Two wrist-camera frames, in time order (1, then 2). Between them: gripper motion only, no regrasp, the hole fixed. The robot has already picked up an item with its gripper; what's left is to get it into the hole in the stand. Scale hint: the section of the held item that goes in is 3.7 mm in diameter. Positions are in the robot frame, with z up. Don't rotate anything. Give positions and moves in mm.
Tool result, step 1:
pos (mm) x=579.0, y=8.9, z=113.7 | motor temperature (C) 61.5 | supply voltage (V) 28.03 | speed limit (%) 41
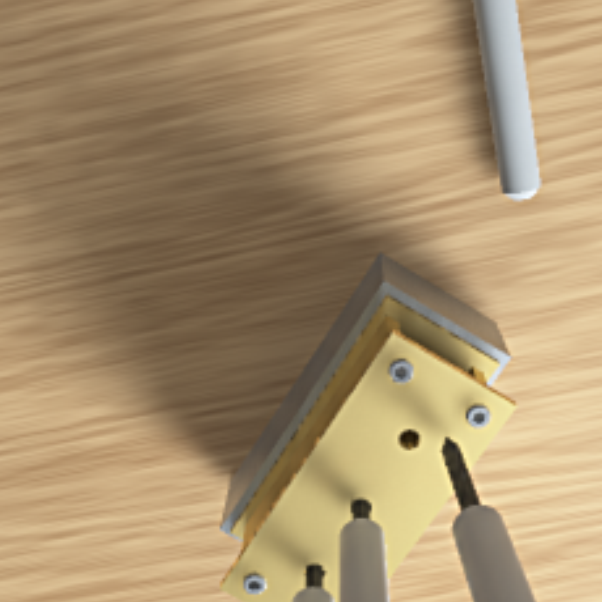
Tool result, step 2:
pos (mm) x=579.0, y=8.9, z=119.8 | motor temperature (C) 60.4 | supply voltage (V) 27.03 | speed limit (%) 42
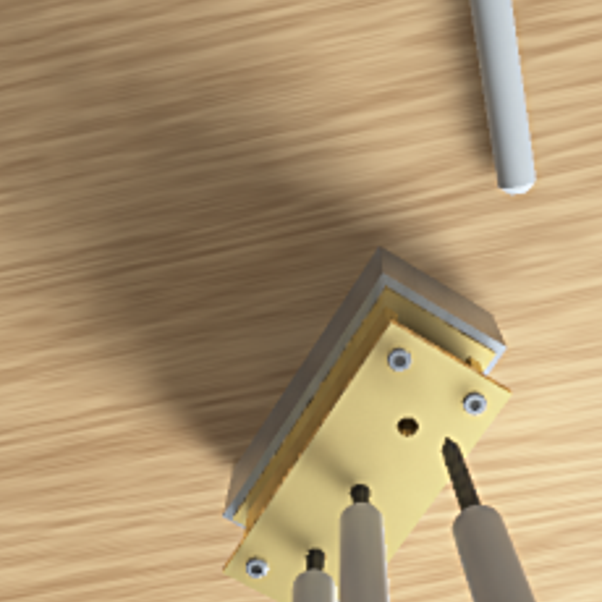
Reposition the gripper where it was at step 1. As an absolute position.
x=579.0, y=8.9, z=113.7
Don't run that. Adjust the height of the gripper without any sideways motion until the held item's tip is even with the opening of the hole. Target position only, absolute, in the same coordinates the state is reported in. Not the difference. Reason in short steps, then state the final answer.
Now at x=579.0, y=8.9, z=119.8
Move by x=0.0, y=0.0, z=-6.3
x: 579.0 + 0.0 = 579.0
y: 8.9 + 0.0 = 8.9
z: 119.8 - 6.3 = 113.5
Answer: x=579.0, y=8.9, z=113.5
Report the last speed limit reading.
42%
